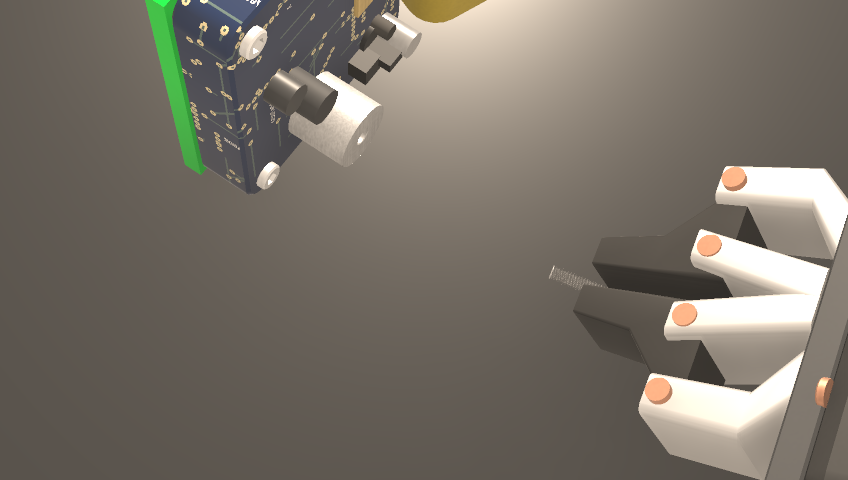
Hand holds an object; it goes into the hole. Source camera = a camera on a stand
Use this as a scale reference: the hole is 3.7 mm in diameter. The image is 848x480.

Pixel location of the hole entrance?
(363, 136)

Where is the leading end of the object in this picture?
(551, 271)

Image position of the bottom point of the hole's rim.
(358, 144)

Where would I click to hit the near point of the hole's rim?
(361, 135)

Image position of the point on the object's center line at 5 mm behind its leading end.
(574, 281)

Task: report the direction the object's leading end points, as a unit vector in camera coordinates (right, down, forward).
[-0.92, -0.38, 0.10]

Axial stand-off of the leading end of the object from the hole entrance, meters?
0.0469 m

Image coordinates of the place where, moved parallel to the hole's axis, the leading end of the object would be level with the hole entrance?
(355, 146)

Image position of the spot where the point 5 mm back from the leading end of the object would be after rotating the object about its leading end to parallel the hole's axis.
(572, 285)

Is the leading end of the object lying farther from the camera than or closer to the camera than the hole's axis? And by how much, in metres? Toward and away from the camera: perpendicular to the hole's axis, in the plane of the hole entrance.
0.0006 m closer

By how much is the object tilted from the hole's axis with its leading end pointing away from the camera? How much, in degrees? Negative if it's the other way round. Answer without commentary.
-5

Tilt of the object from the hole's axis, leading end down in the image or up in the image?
Down

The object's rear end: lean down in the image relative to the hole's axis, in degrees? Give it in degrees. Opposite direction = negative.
-10
